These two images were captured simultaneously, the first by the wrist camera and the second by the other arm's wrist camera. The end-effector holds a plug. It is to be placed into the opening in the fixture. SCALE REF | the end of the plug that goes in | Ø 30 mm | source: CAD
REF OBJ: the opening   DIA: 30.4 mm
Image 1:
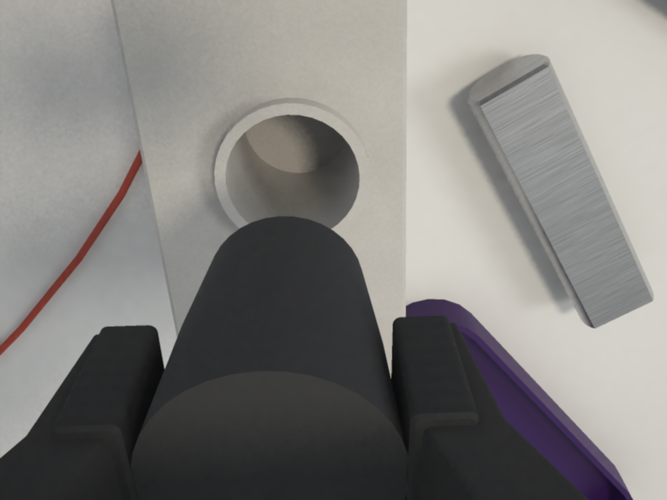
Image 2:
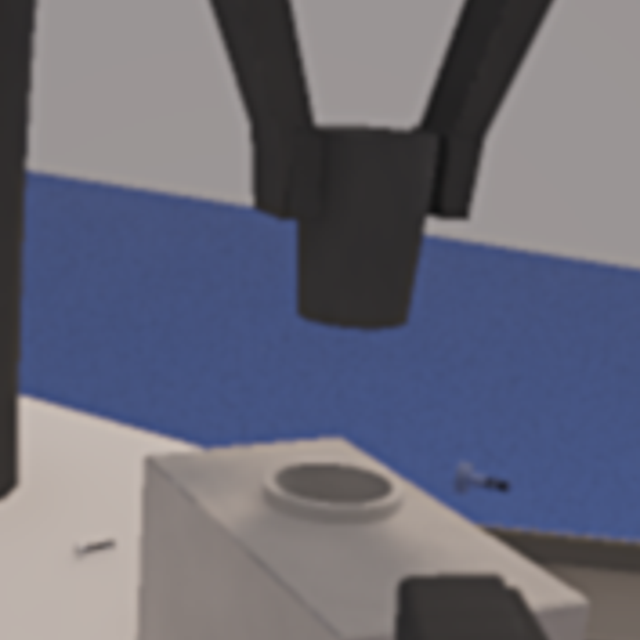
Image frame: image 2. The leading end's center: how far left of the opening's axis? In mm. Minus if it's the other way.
-1.1
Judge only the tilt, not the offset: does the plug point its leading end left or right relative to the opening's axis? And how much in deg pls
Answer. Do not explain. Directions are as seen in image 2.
0°
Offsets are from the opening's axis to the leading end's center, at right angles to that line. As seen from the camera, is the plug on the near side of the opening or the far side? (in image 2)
near
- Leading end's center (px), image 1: (286, 286)
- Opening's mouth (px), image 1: (292, 180)
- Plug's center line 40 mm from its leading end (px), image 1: (273, 459)
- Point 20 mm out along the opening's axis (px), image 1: (289, 217)
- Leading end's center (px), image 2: (352, 316)
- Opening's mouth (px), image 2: (333, 482)
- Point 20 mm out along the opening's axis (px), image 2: (339, 406)
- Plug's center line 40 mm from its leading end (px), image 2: (367, 146)
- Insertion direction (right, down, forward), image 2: [-0.06, 0.94, 0.33]
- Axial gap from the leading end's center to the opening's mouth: 43.0 mm
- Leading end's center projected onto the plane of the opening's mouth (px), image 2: (337, 485)
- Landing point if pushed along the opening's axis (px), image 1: (293, 189)
